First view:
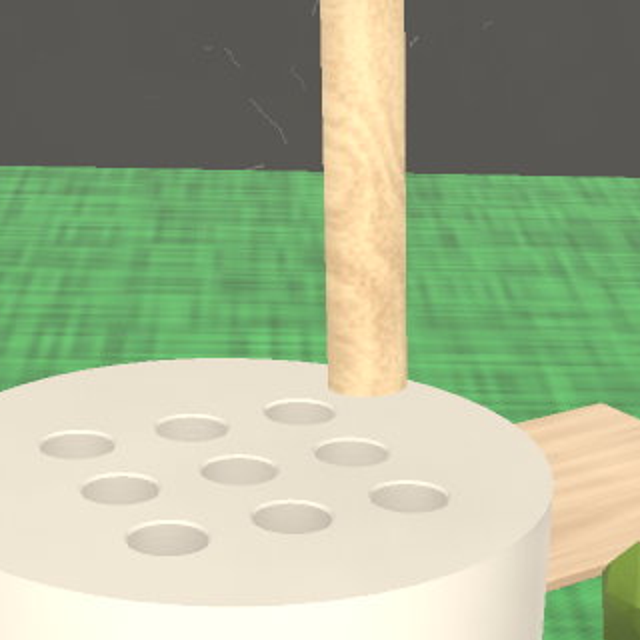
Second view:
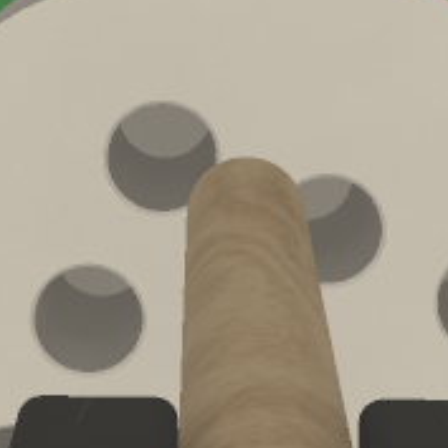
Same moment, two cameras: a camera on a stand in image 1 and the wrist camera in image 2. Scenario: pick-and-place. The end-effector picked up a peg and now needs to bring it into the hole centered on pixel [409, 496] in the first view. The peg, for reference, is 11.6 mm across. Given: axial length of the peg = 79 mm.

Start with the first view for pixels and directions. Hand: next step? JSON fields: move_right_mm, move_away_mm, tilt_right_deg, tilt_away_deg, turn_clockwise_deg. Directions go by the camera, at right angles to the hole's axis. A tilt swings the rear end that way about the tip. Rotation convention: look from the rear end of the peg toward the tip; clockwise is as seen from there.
{"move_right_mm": 7.0, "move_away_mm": 5.2, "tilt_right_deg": 3, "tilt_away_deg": -3, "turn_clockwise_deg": 0}
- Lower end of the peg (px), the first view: (367, 385)
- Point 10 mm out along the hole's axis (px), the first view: (412, 435)
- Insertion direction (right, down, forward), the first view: [-0.03, 0.92, 0.38]
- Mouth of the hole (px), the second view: (162, 158)
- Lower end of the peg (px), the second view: (245, 214)
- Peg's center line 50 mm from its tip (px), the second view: (260, 391)
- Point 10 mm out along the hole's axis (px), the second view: (161, 174)
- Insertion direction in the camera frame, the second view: [-0.02, -0.10, 0.99]
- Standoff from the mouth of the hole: 1.97 cm
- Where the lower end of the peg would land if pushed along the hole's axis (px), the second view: (239, 179)
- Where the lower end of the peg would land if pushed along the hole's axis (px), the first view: (363, 508)
